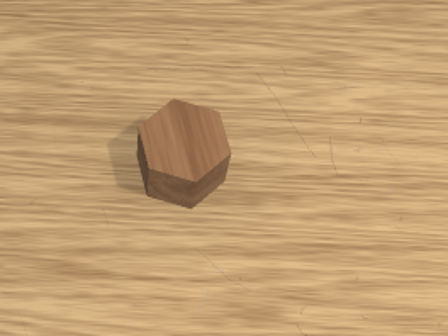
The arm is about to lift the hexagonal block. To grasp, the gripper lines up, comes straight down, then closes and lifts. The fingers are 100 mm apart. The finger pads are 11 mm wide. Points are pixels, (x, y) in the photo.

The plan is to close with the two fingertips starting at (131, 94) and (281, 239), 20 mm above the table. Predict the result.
It's held firmly, and lifts cleanly.
